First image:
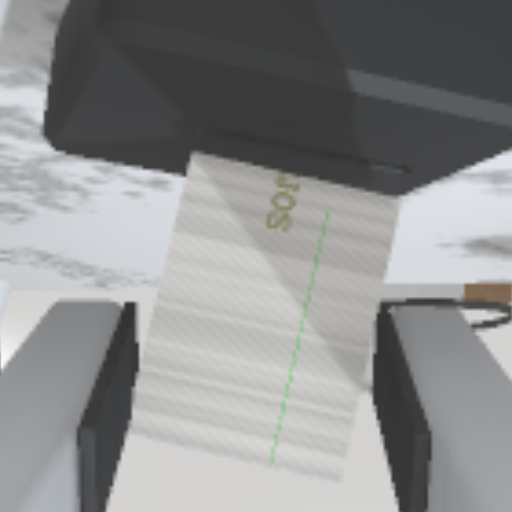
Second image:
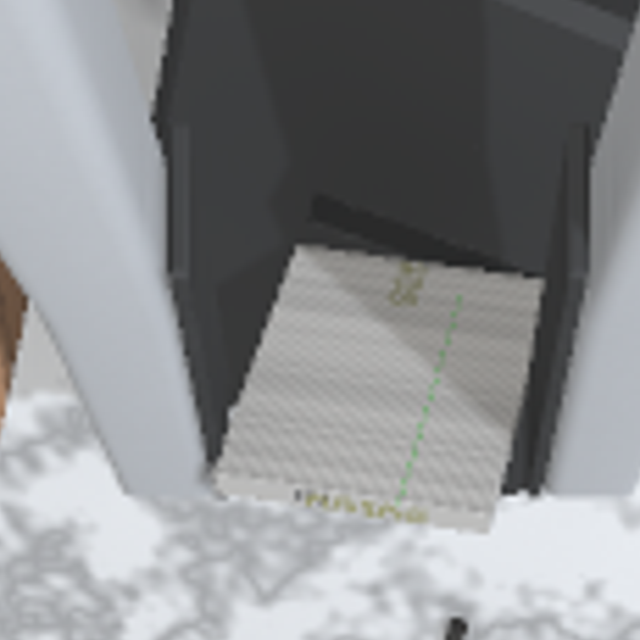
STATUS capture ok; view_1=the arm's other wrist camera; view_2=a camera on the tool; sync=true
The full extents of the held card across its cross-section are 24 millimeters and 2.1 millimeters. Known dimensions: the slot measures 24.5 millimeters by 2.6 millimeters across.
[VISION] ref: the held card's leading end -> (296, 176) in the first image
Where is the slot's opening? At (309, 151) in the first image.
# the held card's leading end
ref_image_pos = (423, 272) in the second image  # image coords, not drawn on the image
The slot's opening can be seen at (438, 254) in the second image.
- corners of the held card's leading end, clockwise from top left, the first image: (192, 150), (402, 198), (399, 202), (193, 155)
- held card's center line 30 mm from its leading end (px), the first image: (235, 439)
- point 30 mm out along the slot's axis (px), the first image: (277, 417)
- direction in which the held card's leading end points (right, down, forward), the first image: [0.23, -0.96, 0.14]
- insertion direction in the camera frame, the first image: [0.12, -0.99, 0.11]
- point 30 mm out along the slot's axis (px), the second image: (407, 481)
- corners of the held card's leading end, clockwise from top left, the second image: (297, 243), (552, 279), (550, 301), (298, 265)
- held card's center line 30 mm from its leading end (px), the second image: (355, 489)
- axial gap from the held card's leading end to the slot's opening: 3 mm
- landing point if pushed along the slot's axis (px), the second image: (426, 250)
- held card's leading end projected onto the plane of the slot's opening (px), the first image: (299, 149)
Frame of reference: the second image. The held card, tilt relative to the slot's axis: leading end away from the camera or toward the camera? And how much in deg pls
away, 1°
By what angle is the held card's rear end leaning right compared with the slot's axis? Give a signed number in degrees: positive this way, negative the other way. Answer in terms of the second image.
-6
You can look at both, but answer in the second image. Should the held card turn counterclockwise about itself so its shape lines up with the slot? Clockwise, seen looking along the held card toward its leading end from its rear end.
no
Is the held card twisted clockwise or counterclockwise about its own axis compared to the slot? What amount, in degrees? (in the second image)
counterclockwise, 17°
